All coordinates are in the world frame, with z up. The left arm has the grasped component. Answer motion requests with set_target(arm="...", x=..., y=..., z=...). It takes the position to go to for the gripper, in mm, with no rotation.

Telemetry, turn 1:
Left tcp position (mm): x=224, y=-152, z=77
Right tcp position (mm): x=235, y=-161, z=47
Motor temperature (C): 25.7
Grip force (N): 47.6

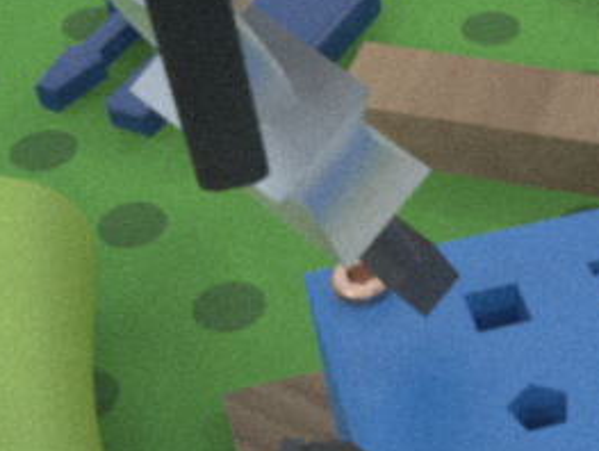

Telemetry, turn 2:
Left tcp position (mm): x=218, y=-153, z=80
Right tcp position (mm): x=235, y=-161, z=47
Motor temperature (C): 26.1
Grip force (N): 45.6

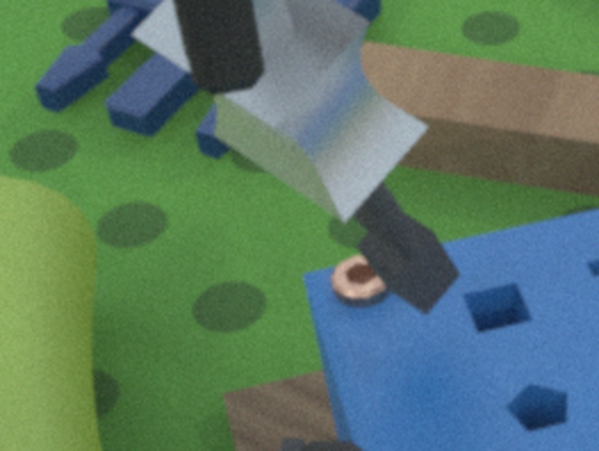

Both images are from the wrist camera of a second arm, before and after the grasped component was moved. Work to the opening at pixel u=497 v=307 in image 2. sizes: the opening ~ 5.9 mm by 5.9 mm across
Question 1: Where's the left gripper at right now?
x=218, y=-153, z=80
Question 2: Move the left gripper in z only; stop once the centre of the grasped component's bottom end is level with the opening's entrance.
set_target(arm="left", x=218, y=-153, z=74)
